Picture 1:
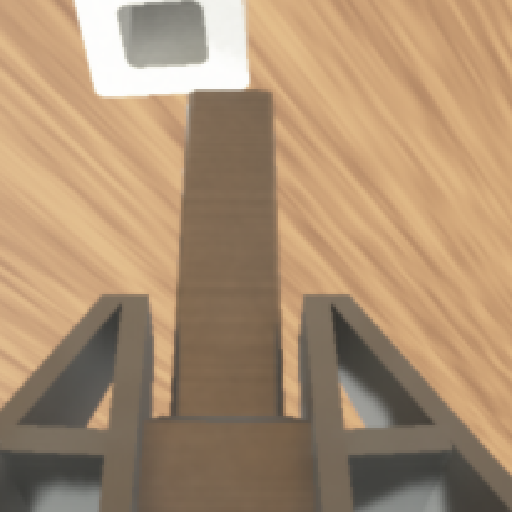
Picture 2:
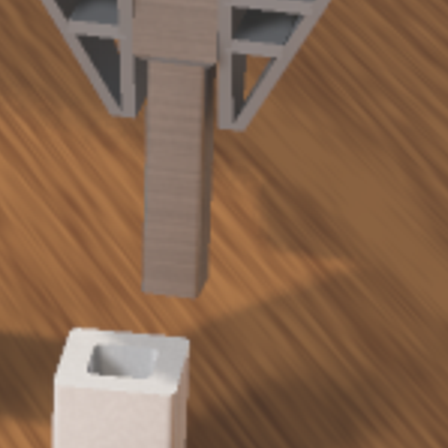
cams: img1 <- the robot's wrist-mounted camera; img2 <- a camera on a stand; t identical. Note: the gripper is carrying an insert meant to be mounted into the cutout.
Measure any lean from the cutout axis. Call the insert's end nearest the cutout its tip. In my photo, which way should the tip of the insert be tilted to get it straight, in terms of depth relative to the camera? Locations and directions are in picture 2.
Away from the camera
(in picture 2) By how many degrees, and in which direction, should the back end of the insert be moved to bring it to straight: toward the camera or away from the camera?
2°, toward the camera
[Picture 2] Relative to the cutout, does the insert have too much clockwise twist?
Yes.
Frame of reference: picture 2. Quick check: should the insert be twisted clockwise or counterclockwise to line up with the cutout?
counterclockwise
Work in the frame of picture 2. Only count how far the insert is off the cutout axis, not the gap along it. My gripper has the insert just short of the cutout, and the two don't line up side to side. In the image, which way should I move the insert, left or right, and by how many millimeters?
Left, 6.2 mm
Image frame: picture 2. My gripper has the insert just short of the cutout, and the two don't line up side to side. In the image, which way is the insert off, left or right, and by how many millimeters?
Right, 6.2 mm
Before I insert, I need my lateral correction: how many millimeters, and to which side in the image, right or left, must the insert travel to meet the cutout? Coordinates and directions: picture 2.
6.2 mm, left
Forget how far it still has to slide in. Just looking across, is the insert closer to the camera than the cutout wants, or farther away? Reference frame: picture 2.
closer
